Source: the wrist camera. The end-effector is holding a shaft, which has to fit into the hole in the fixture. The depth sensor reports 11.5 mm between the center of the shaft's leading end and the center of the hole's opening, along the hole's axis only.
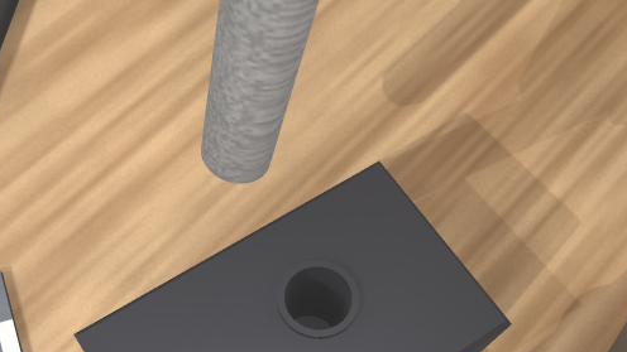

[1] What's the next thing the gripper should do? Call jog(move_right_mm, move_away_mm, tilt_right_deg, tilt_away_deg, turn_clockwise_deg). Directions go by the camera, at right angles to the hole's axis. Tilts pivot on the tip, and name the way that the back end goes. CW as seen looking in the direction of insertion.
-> jog(18.4, -25.1, -10, -3, 0)
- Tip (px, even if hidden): (235, 159)
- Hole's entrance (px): (318, 297)
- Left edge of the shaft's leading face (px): (210, 155)
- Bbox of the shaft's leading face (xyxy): [210, 139, 259, 181]
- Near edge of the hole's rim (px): (317, 329)
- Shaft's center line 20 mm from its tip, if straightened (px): (229, 91)
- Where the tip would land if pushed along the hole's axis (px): (237, 190)
